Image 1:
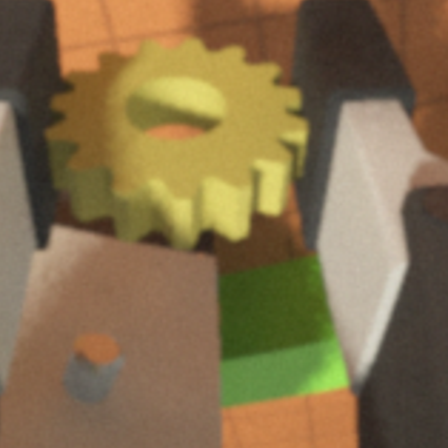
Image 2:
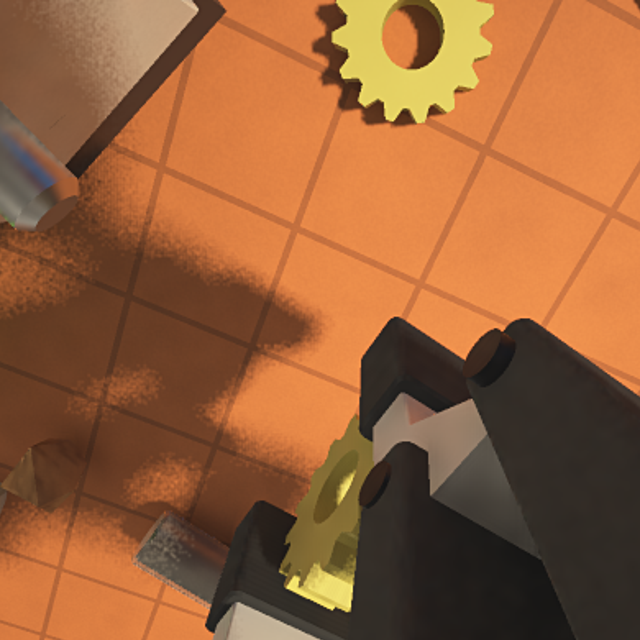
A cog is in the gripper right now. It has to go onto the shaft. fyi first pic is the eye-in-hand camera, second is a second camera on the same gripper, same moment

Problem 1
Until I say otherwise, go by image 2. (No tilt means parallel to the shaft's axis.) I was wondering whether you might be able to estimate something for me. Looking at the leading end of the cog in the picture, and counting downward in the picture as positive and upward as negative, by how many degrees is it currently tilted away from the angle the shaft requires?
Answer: +15°

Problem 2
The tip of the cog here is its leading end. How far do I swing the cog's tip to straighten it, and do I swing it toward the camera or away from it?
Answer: 5°, toward the camera

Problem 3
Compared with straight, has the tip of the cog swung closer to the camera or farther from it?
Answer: farther

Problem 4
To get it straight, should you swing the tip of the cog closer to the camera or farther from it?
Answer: closer
